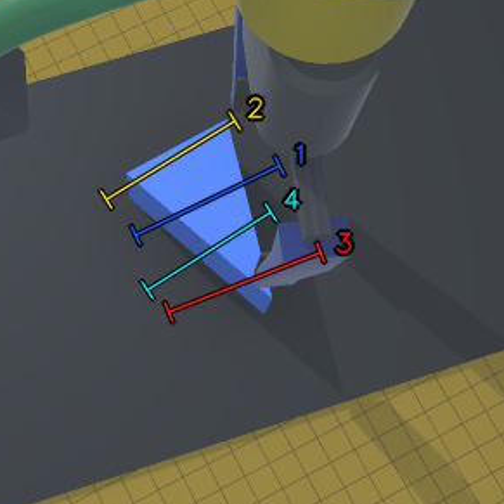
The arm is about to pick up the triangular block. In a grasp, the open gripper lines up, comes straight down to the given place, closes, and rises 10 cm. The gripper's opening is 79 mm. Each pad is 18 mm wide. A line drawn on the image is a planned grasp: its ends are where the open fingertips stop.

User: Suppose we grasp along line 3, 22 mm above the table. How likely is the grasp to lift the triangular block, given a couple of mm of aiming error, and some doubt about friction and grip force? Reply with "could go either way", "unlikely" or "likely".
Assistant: likely
